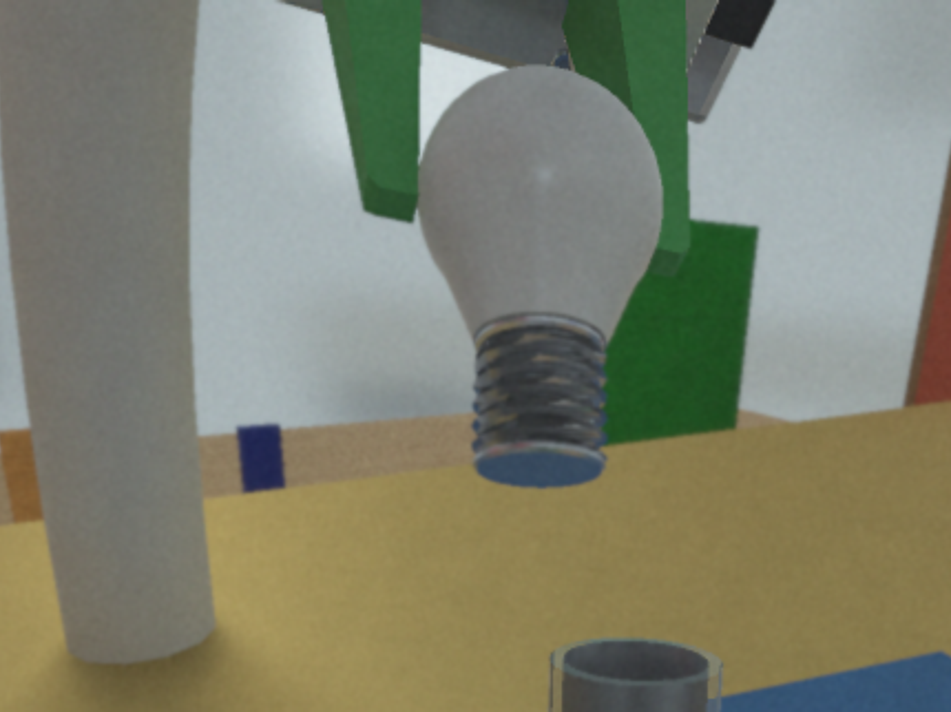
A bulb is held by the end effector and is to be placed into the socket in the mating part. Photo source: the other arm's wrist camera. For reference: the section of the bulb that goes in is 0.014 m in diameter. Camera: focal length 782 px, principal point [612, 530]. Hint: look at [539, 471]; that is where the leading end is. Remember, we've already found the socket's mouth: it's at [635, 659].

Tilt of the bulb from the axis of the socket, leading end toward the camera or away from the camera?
toward

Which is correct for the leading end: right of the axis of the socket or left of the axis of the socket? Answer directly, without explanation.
left

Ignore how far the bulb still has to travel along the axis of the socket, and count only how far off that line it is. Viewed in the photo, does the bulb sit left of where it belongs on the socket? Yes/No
Yes
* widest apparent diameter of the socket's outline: 146 px
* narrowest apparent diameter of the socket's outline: 40 px
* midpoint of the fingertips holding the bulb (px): [536, 235]
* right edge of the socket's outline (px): [708, 661]
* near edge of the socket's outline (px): [640, 680]
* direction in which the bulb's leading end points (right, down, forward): [0.01, 0.98, -0.21]
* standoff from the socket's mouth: 19.2 mm
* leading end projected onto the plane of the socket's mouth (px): [534, 656]
